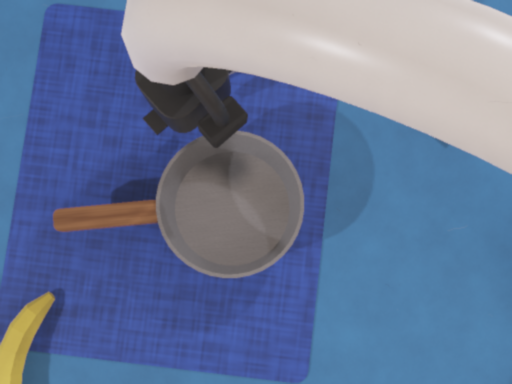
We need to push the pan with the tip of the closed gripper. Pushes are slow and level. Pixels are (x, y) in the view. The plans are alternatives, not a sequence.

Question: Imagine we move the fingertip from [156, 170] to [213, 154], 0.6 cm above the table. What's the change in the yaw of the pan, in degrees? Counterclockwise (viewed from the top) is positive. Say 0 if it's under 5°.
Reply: -31

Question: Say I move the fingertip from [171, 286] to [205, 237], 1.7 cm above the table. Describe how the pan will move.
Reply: It slides along with almost no turn.

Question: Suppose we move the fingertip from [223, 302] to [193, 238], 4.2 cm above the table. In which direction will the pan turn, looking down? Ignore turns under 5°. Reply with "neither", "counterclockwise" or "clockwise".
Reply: clockwise

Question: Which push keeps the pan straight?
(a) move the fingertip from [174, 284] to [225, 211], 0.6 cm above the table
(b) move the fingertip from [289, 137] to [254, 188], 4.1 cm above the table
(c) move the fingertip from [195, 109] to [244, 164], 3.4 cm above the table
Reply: (a)
